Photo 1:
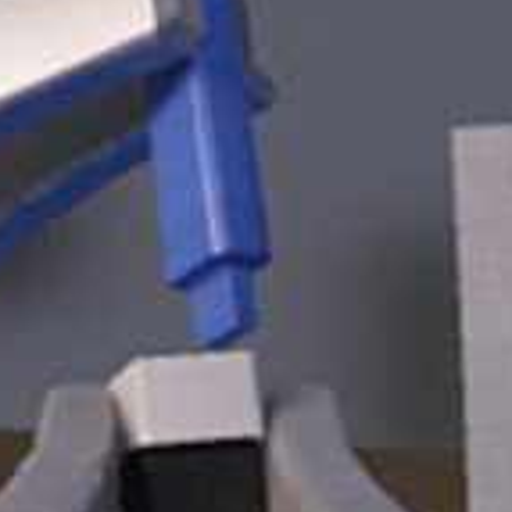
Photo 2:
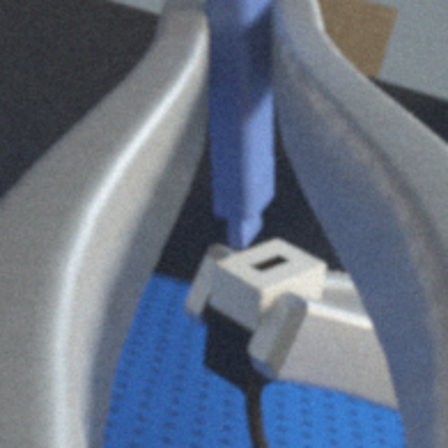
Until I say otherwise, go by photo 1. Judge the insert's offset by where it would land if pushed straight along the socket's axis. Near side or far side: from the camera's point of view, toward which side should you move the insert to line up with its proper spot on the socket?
Near side
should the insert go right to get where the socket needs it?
no
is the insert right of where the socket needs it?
yes
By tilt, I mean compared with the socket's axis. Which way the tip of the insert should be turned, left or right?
It should be turned to the left.
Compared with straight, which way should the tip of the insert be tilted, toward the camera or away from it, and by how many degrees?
Away from the camera, 10°
